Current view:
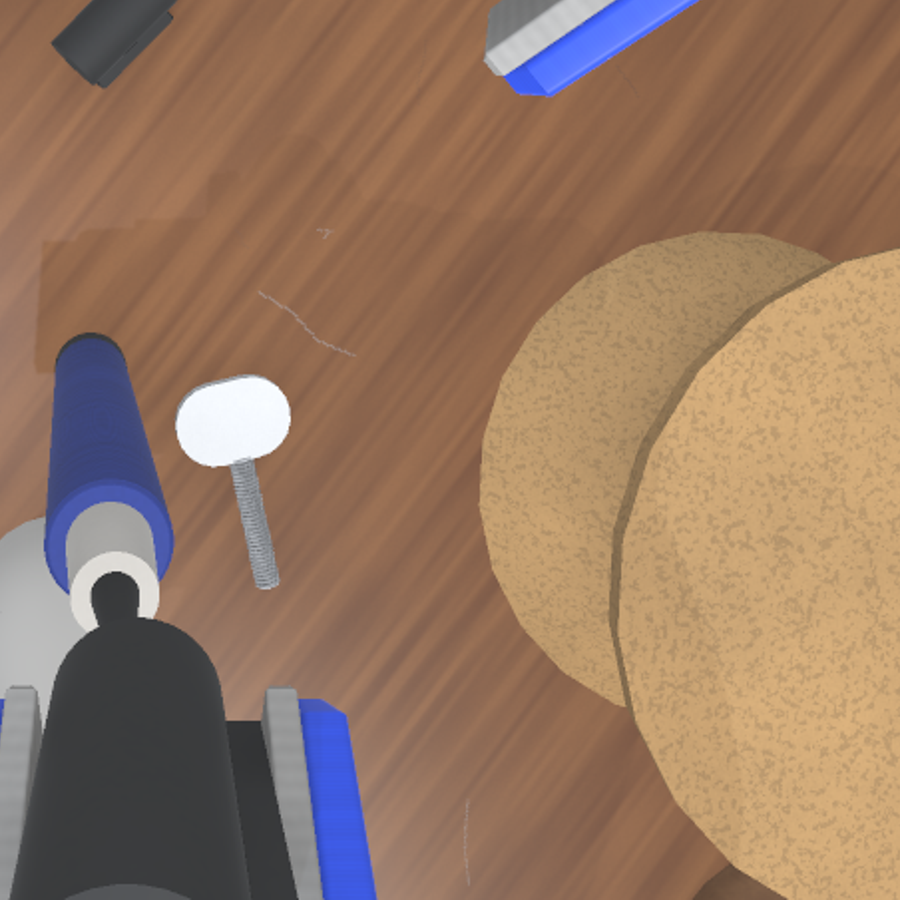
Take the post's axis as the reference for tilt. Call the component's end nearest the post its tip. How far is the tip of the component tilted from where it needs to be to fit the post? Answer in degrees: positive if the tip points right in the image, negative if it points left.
+5°

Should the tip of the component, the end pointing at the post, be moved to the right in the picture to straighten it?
No

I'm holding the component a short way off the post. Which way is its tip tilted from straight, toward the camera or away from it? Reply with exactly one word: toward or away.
away

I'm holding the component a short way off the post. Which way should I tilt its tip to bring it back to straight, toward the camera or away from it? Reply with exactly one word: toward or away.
toward

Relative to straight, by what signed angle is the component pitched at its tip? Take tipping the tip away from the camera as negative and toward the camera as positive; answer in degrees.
-3°

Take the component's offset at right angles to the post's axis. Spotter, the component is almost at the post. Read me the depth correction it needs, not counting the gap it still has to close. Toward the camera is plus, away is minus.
-4.0 mm

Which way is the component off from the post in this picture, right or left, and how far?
Right, 0.9 mm

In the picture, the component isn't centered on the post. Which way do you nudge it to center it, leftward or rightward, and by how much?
Leftward, 0.9 mm
